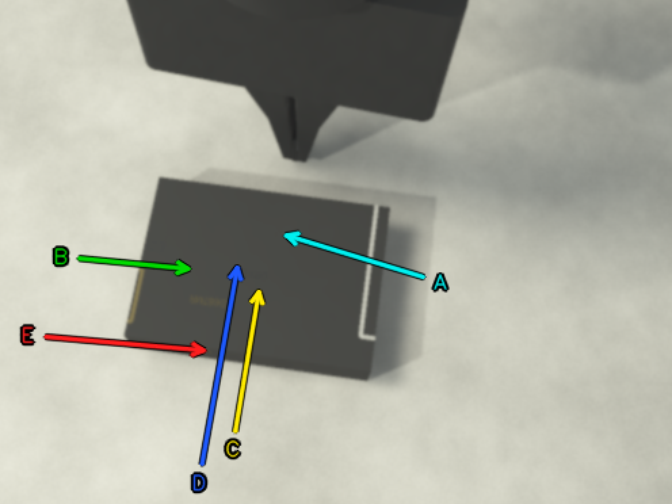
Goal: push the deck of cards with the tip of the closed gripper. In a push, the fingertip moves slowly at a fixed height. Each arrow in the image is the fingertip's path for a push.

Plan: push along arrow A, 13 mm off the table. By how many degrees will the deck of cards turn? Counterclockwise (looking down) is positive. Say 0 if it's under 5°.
17

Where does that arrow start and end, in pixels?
From (423, 276) to (286, 235)
